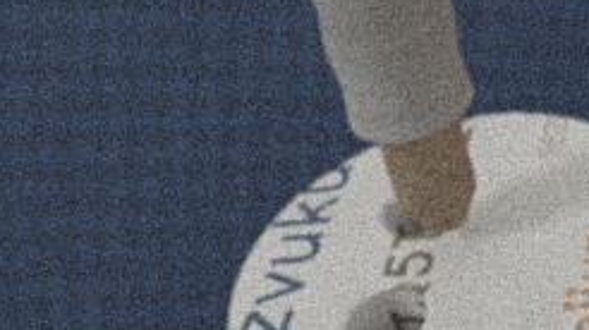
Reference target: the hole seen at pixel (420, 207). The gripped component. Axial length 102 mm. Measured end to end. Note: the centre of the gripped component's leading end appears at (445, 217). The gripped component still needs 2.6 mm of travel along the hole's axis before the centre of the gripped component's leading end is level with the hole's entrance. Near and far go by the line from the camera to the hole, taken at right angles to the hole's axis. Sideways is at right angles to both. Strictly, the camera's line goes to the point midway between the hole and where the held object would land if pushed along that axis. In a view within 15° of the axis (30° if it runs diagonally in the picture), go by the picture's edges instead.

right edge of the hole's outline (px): (456, 193)
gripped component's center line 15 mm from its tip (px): (413, 114)
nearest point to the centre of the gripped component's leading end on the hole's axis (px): (414, 191)
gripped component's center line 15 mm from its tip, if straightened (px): (408, 114)
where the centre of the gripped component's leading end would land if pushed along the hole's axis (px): (451, 234)

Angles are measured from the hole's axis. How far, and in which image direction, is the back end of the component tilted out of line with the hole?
2° to the right

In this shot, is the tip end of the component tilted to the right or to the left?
It's tilted to the left.

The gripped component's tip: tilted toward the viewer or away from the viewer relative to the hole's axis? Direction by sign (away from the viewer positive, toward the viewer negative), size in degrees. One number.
1

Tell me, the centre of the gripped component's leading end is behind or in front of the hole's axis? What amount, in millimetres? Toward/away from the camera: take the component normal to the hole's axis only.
7 mm in front
